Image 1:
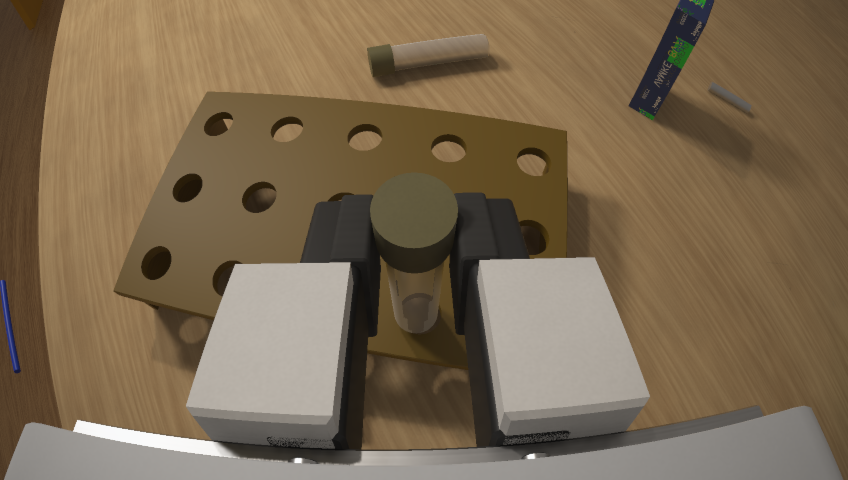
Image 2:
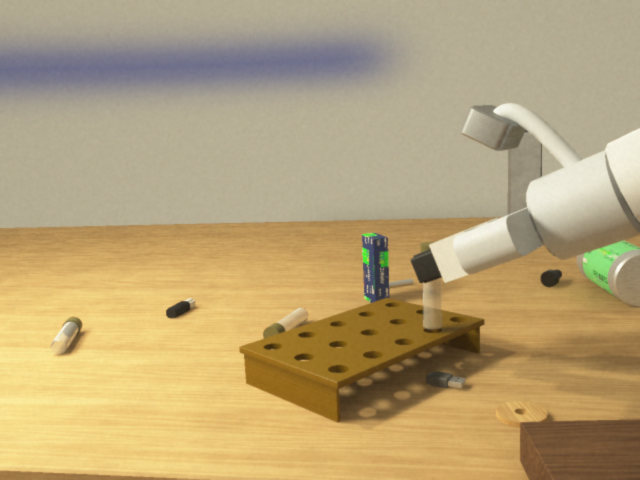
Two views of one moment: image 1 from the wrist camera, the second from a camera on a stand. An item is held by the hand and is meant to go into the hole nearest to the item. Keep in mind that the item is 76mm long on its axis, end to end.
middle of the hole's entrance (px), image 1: x=419, y=313
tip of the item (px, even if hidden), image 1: x=415, y=313
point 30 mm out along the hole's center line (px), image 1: x=419, y=285
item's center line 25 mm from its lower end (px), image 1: x=415, y=289
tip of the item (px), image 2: x=432, y=327
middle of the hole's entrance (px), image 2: x=432, y=330
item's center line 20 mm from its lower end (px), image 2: x=432, y=305
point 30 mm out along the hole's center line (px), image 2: x=432, y=298
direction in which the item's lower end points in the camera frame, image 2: [0.05, 0.98, 0.18]
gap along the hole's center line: 3 mm
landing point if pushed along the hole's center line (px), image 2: x=432, y=330
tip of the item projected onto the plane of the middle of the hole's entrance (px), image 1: x=416, y=315
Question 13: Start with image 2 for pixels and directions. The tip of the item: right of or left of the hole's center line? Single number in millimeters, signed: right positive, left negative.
0
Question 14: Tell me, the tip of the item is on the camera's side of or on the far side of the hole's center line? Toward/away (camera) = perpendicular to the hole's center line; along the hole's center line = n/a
camera's side
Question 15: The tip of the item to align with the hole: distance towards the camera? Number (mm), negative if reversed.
-2
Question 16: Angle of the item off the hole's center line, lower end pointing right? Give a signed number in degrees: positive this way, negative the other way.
0
